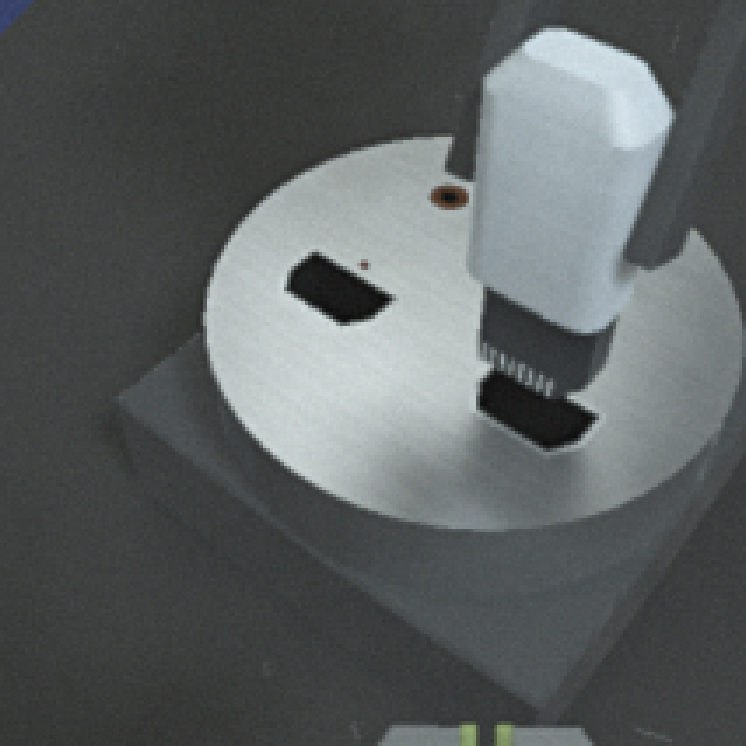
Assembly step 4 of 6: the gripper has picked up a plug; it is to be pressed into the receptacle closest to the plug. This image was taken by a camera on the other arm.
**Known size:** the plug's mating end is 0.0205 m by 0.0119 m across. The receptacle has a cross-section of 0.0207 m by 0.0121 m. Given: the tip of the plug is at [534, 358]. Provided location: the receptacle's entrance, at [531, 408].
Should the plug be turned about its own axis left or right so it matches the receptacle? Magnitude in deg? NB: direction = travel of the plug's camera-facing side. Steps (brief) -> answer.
Across its tip, its midline runs from [482, 329] to [588, 387]
Matched to the receptacle, that would run from [483, 329] to [587, 387]
So it's rolled about 1° right
Final answer: left, 1 degree

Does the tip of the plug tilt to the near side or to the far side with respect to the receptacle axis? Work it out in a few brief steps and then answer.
If it were straight, the plug would be seen about 42° from end-on
It's seen about 44° from end-on
Its top leans 44 - 42 = 2° to the far side, so its tip points to the near side
Final answer: near side

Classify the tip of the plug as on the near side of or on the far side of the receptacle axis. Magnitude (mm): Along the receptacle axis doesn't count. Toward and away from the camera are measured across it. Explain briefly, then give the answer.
Tip at [534, 358], receptacle at [531, 408]
Gap along the axis ≈ 12.1 mm
Pushed straight in, it lands at [526, 404]
Its miss has a component of 3.2 px to the far side
Scale that way ≈ 4.52 px/mm
Offset = 3.2 / 4.52 = 0.7 mm
Final answer: far side, 0.7 mm

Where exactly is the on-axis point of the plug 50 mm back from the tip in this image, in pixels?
[579, 94]

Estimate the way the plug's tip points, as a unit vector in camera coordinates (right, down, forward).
[-0.09, 0.75, 0.65]

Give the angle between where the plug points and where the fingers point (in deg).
23 degrees
